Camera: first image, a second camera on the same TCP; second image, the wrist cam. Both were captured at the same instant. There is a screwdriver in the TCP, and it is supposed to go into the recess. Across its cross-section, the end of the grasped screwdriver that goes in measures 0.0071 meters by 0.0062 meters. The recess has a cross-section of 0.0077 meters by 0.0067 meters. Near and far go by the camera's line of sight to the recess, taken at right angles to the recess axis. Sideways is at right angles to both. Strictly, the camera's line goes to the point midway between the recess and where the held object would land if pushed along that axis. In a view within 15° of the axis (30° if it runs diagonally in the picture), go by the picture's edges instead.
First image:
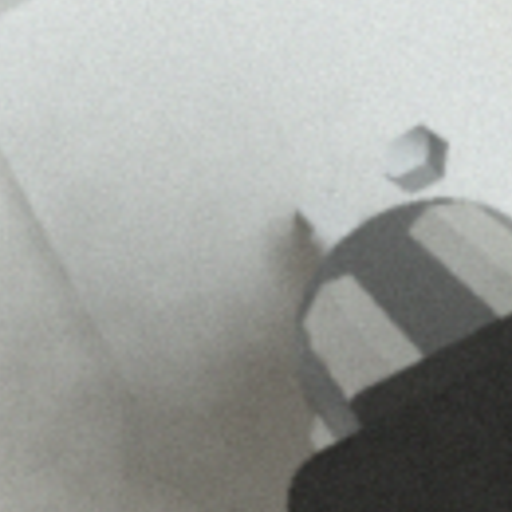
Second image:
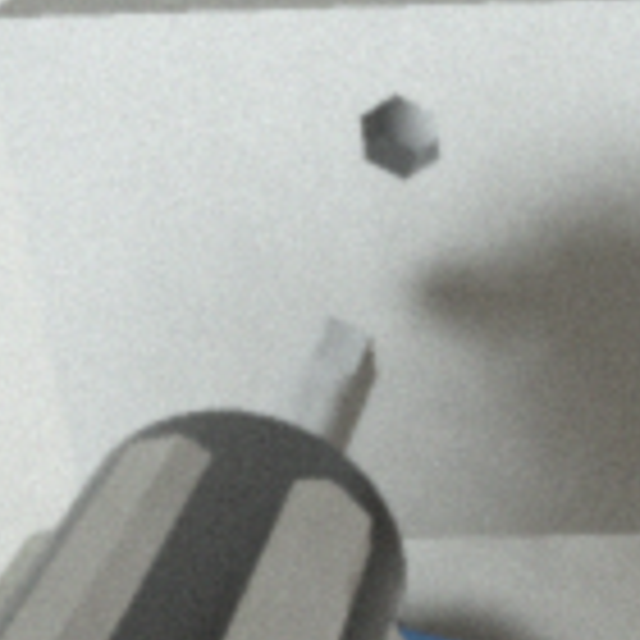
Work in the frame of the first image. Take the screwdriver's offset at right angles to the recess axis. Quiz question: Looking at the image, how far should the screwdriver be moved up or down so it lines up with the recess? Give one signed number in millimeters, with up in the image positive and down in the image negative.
+2.4 mm
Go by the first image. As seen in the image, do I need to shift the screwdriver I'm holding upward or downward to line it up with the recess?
upward
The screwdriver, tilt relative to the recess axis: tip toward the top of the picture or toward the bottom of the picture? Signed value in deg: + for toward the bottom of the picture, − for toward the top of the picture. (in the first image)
1
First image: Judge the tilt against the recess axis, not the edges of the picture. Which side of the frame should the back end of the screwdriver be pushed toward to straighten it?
Left
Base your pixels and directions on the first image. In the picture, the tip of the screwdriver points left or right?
left
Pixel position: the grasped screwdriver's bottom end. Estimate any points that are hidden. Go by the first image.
x=323, y=222
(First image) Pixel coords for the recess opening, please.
x=416, y=159
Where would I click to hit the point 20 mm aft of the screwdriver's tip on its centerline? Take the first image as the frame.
x=370, y=273
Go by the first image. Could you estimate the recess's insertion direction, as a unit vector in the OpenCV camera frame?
[-0.03, -0.46, 0.89]
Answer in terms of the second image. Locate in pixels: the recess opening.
x=400, y=137
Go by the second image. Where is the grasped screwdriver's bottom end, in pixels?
x=337, y=355
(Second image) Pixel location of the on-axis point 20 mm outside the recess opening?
x=365, y=211
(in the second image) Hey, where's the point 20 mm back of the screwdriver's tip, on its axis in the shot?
x=293, y=450
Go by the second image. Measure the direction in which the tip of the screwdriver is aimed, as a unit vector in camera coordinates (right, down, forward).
[0.01, -0.48, 0.88]
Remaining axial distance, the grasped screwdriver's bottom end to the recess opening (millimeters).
17.9 mm
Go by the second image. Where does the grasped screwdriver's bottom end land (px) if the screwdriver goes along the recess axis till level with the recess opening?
x=370, y=279
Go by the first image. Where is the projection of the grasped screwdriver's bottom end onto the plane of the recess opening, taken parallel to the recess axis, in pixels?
x=293, y=182
